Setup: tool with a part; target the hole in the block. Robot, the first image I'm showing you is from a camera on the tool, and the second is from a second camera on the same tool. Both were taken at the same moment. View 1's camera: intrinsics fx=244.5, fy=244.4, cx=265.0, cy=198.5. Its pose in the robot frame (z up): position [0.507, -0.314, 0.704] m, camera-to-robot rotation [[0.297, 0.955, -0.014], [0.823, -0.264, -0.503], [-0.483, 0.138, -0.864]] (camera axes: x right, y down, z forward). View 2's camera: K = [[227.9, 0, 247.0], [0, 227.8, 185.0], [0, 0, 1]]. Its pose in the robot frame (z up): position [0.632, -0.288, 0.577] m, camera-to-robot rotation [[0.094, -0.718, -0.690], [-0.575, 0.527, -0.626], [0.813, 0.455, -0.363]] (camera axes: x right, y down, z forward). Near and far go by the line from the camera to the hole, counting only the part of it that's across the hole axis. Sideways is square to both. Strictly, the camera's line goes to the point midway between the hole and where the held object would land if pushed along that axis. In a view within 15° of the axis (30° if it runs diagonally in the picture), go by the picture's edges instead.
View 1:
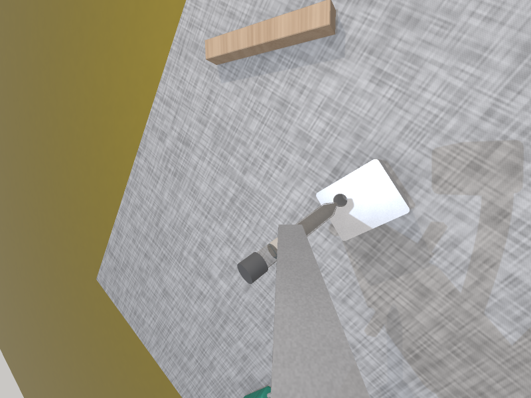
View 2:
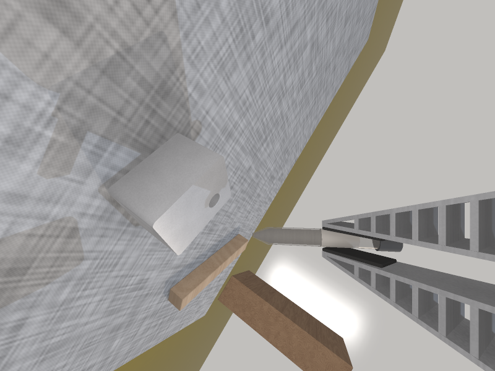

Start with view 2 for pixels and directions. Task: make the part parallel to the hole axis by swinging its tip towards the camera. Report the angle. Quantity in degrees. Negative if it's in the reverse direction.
-5.1
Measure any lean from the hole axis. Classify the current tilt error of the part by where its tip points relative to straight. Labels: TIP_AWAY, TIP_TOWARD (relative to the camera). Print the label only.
TIP_TOWARD
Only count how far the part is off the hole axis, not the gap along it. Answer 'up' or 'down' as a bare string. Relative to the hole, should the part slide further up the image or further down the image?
up
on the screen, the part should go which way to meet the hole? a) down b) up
b
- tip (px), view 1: [336, 203]
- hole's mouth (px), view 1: [340, 200]
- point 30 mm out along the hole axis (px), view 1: [330, 206]
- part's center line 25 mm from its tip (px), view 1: [311, 222]
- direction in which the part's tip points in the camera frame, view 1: [0.74, -0.44, 0.52]
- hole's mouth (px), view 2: [214, 200]
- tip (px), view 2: [252, 235]
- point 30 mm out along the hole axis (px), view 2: [253, 225]
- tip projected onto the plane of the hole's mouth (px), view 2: [209, 206]
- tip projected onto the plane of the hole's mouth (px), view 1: [346, 197]
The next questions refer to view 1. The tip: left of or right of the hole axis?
right
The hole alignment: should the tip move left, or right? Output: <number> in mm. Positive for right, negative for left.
-4.4
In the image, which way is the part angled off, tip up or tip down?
Tip up
